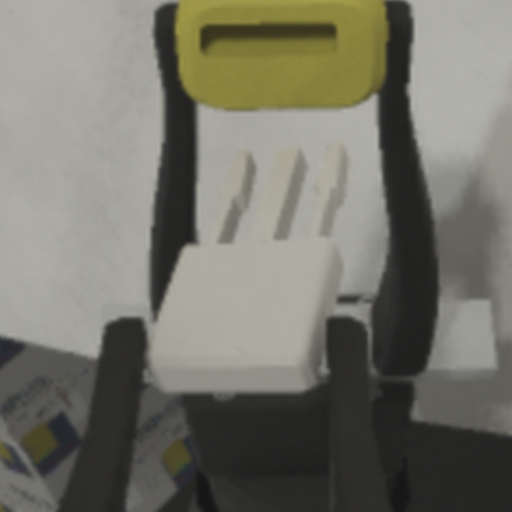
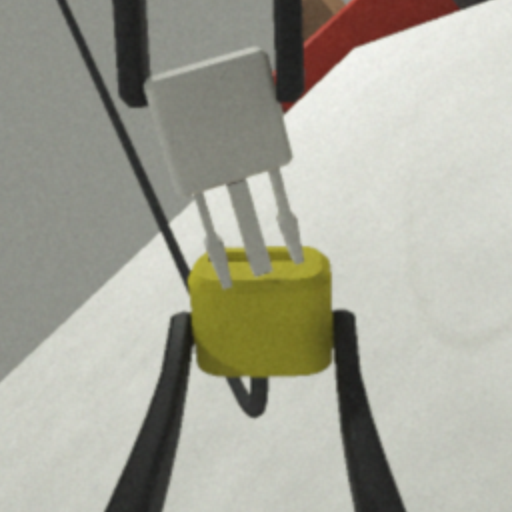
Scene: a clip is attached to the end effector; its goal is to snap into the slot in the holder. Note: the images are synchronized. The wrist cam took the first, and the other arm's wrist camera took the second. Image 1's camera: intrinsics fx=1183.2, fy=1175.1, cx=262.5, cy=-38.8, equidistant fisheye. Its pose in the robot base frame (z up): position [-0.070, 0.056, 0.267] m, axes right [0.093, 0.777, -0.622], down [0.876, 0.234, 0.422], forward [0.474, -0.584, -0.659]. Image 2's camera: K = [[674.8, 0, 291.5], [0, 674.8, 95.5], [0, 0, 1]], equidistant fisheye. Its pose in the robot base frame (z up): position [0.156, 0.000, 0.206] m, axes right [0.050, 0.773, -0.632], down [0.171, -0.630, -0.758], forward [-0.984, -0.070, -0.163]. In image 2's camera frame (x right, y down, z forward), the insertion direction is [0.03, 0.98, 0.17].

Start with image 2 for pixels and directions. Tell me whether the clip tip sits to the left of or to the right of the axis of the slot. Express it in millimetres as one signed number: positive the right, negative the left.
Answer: 2
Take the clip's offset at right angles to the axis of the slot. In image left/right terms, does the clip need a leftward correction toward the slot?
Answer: Yes
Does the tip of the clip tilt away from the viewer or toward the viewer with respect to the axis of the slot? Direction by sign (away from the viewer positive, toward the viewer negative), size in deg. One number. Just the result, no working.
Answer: 4
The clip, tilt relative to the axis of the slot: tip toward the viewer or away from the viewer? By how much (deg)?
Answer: Away, 4°
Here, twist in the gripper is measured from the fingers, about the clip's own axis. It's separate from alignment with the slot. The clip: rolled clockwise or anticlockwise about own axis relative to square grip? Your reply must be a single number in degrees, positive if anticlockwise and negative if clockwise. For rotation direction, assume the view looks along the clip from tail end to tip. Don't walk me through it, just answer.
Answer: 16
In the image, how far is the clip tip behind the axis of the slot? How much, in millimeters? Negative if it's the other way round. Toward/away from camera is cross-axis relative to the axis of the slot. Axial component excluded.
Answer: -18
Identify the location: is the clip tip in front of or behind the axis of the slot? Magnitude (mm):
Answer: In front, 18 mm
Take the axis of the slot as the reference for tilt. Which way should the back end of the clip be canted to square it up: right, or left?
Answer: It should be canted right.
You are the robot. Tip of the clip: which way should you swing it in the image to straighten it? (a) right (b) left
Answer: b
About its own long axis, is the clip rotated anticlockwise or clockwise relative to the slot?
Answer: Anticlockwise
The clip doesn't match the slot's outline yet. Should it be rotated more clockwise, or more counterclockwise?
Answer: It should be rotated more clockwise.
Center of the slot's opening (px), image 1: (268, 40)
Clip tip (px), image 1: (293, 155)
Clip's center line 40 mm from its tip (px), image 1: (229, 369)
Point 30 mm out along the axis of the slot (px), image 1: (263, 171)
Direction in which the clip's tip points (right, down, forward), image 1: [0.22, -0.55, 0.81]
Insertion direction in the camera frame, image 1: [0.02, -0.48, 0.88]
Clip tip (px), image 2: (261, 270)
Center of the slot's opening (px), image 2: (252, 256)
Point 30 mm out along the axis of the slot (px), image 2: (245, 122)
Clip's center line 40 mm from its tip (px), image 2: (205, 72)
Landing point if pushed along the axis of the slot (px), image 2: (263, 291)
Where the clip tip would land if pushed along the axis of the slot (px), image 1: (293, 137)
